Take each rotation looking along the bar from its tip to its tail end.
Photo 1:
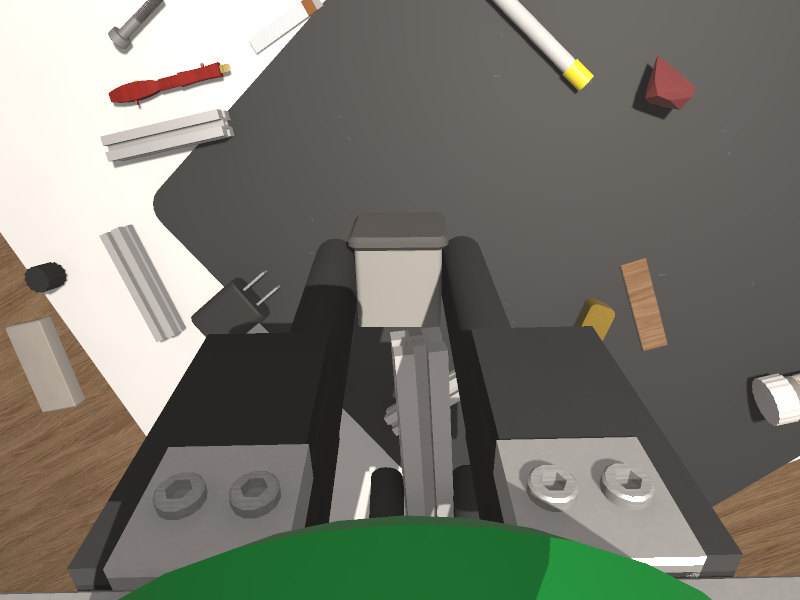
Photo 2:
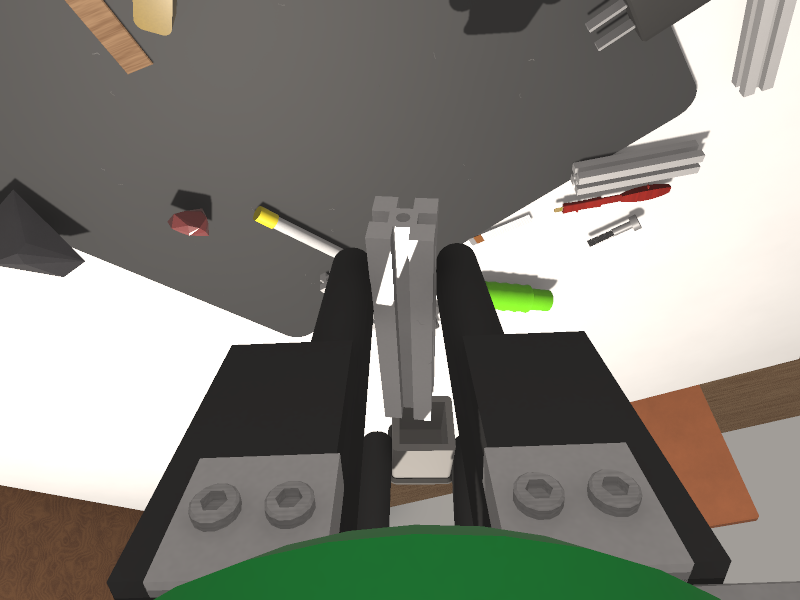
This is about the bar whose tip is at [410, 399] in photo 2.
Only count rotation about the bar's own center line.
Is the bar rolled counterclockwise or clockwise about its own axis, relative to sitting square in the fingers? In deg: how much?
counterclockwise, 8°

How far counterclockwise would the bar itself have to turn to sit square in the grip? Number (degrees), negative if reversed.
-8
